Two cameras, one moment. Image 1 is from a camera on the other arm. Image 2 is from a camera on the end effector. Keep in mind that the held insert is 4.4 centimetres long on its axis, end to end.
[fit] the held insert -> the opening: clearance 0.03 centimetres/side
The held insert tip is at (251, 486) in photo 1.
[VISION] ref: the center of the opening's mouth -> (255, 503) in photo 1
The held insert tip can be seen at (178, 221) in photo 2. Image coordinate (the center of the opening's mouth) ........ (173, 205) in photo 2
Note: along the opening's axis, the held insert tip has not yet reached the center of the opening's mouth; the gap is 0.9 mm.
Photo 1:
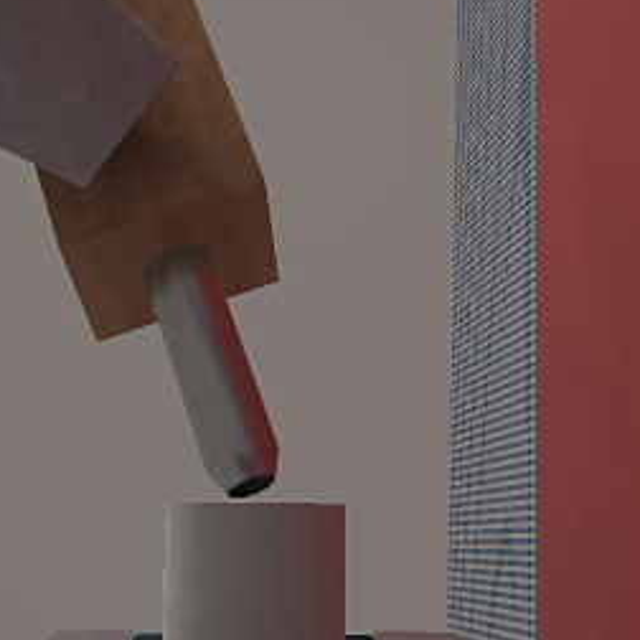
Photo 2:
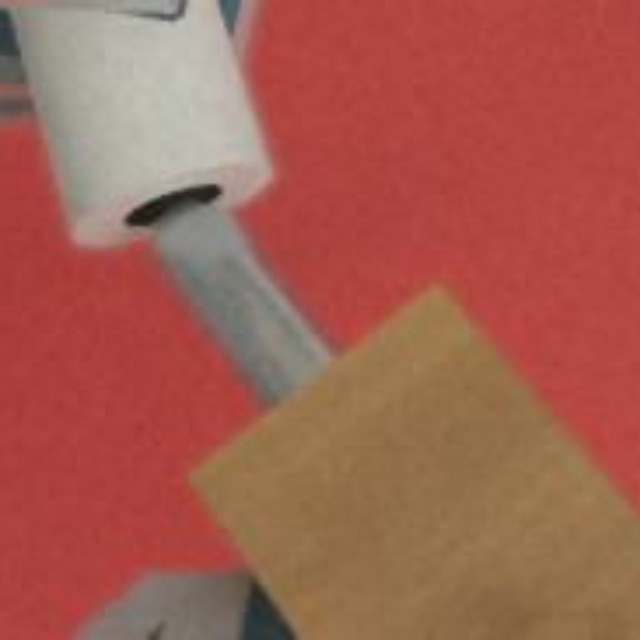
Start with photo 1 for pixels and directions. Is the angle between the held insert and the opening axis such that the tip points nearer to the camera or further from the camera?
Nearer
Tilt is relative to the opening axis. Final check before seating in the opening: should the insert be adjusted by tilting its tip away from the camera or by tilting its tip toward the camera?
It should be adjusted by tilting its tip 20° away from the camera.
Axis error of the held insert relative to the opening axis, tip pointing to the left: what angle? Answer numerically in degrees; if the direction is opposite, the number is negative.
-19
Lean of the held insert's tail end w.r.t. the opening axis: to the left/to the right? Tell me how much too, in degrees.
19° left
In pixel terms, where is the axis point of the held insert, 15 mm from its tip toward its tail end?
(175, 260)
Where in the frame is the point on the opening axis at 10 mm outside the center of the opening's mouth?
(257, 321)
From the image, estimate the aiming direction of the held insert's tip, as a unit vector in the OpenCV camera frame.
[0.32, 0.78, -0.53]
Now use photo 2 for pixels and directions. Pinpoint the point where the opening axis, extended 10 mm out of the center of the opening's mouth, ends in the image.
(233, 405)
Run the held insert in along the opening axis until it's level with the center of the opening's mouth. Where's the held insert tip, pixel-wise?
(173, 204)
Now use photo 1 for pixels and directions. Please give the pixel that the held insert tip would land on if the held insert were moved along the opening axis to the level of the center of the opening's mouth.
(251, 503)
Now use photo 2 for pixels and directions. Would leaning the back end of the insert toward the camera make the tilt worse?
Yes
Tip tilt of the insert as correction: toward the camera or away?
As correction, the tip should be tilted 21° toward the camera.
